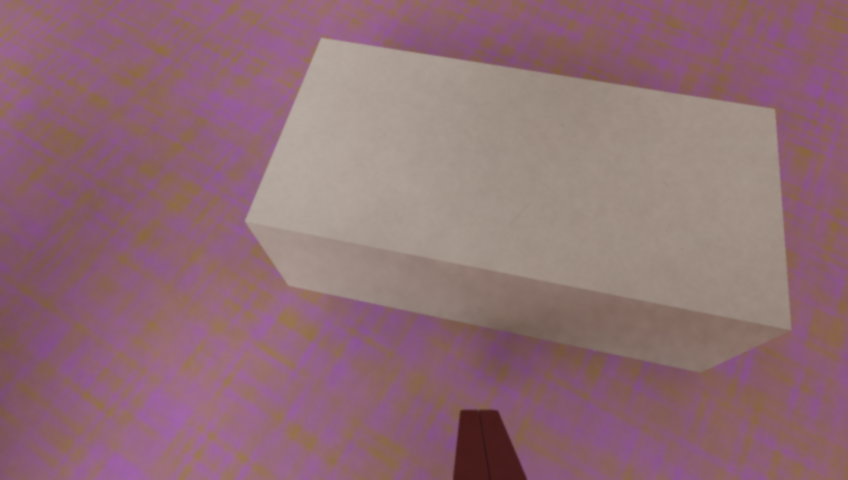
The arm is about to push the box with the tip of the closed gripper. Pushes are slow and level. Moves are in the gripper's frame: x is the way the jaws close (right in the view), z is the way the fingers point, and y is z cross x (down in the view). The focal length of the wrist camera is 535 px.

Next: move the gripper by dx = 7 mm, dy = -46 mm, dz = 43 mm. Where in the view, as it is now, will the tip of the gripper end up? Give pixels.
[495, 152]

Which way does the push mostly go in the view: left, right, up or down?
up

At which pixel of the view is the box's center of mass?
[510, 204]

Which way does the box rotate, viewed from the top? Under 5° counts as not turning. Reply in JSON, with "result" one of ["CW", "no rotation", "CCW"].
{"result": "CW"}
